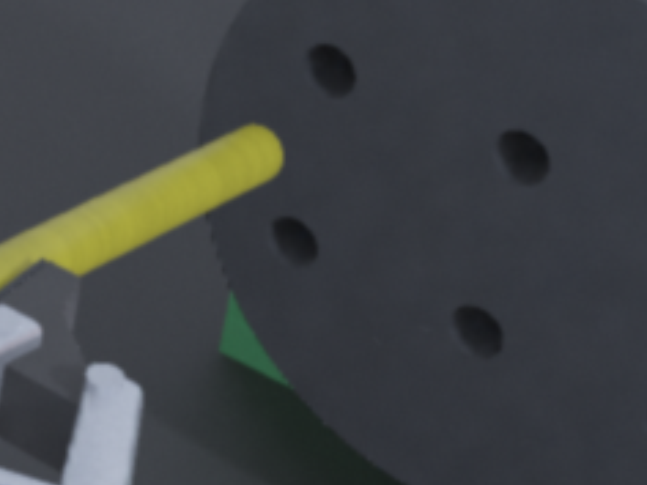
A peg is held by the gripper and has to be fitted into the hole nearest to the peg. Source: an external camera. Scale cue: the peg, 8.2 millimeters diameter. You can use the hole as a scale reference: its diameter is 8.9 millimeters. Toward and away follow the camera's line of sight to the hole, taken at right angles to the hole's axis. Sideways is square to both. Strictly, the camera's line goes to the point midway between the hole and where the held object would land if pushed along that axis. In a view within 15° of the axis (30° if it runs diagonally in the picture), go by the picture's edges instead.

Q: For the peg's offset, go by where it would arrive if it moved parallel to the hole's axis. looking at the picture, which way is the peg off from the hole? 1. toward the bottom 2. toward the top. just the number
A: 1
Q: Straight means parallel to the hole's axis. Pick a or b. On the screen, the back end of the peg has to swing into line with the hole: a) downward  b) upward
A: a
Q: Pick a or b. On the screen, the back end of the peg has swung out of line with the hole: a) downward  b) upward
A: b
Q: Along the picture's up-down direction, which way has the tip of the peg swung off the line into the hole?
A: Downward
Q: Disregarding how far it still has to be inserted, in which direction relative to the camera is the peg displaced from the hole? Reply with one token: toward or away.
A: away
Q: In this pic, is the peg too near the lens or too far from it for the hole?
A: Too far
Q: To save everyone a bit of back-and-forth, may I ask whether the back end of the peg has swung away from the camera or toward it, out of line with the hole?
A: Toward
